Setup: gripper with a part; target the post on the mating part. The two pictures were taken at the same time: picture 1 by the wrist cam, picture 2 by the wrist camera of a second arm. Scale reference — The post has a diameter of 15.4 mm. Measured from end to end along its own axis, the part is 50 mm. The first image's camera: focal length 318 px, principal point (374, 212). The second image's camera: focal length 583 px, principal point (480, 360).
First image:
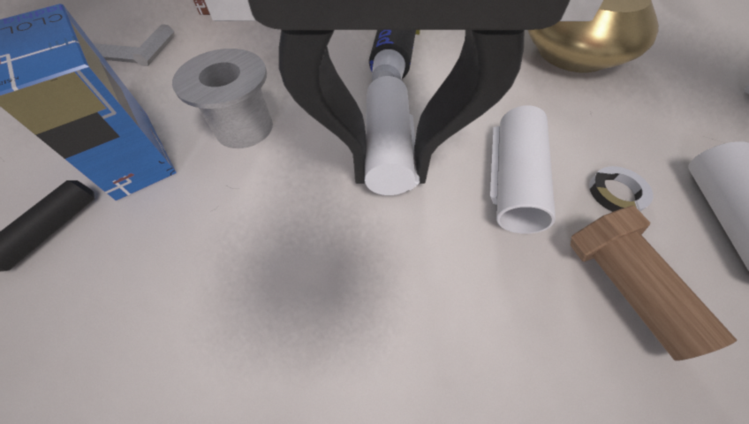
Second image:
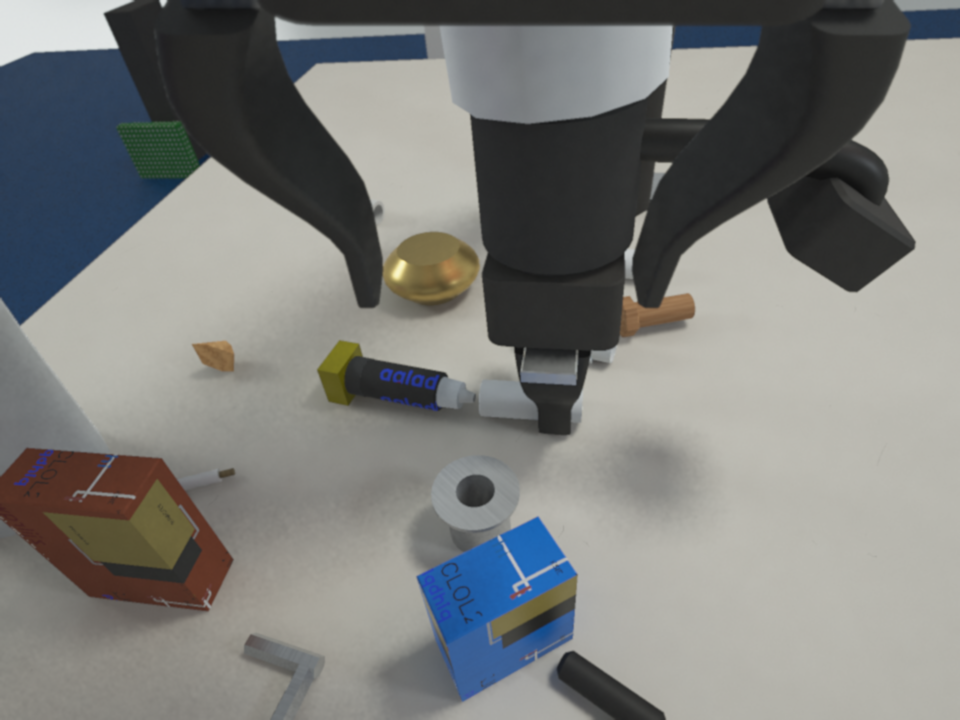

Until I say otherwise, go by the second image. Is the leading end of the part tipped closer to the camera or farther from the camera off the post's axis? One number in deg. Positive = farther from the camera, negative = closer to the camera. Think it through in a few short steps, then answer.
If it were straight, the part would be seen about 74° from end-on
It's seen about 80° from end-on
Its tail end leans 80 - 74 = 6° farther from the camera, so its leading end points closer to the camera
Final answer: -6

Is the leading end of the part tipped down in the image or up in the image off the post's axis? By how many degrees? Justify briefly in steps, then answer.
Leading end at (482, 397)
50 mm back along its center line: (582, 403)
If it were straight, that would be at (580, 416)
The difference has a component of 12.7 px up in the image
At about 2.06 px/mm, that's 12.7 / 2.06 = 6.2 mm
Its tail end leans asin(6.2 / 50) = 7° that way, so its leading end points down in the image
Final answer: Down, 7°

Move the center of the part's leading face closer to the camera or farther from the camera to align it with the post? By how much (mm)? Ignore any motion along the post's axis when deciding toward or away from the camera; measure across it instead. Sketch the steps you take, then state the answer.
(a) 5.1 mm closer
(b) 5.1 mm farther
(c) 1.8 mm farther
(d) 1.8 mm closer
The second image: leading end at (482, 397), post at (474, 397)
The first image: leading end at (387, 93), post at (384, 87)
Let g be the gap along the axis, d the offset away from the second image's camera, and s the offset downward in the second image
s ≈ -0.8 mm
In the second image it looks 3.7 mm out along the axis: 0.96 g + 0.28 d = 3.7
In the first image it looks 1.9 mm across the axis (right is positive): 0.78 d - 0.63 s = 1.9
Solving: g = 3.3 mm, d = 1.8 mm
Final answer: d

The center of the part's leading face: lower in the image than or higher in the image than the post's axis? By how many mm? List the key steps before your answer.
Leading end at (482, 397), post at (474, 397)
Gap along the axis ≈ 3.3 mm
Pushed straight on, it lands at (475, 396)
Its miss has a component of 1.6 px up in the image
Scale that way ≈ 1.98 px/mm
Offset = 1.6 / 1.98 = 0.8 mm
Final answer: Higher, 0.8 mm
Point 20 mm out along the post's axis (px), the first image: (377, 116)
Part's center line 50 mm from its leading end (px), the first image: (390, 180)
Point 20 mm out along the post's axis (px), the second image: (512, 405)
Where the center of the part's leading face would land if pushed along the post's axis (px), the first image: (388, 89)
